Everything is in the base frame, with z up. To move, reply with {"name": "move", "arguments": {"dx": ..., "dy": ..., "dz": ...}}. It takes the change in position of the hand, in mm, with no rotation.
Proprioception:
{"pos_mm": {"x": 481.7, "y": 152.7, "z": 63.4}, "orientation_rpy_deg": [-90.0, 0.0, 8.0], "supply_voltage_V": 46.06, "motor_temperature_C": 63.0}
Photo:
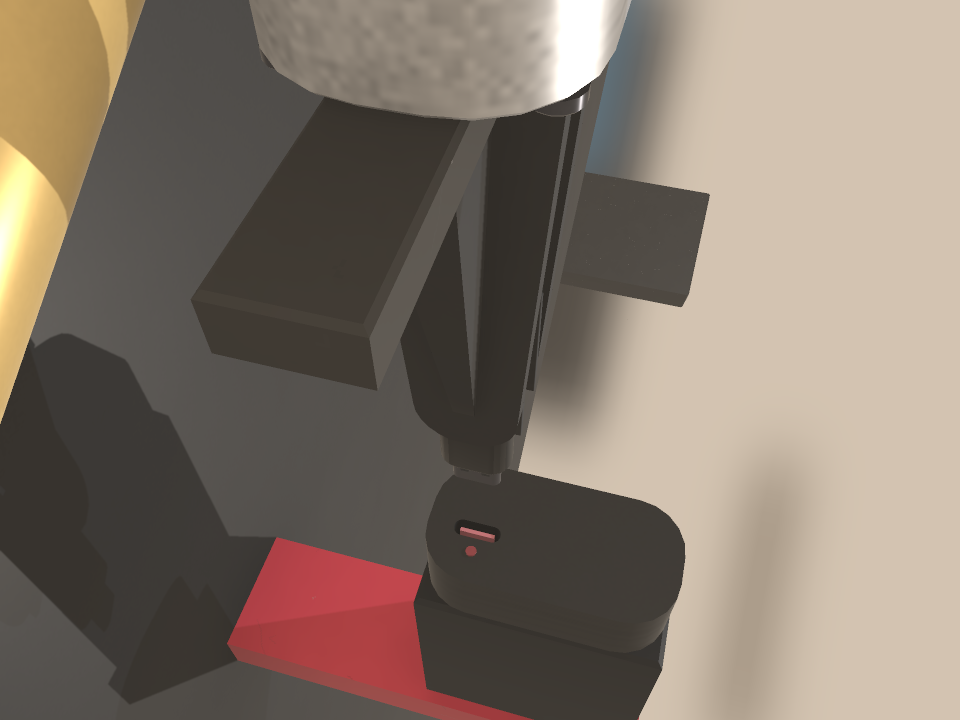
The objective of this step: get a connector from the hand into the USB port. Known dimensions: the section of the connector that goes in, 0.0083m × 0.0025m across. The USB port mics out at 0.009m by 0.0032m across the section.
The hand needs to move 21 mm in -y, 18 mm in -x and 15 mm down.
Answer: {"name": "move", "arguments": {"dx": -18.0, "dy": -21.0, "dz": -15.0}}
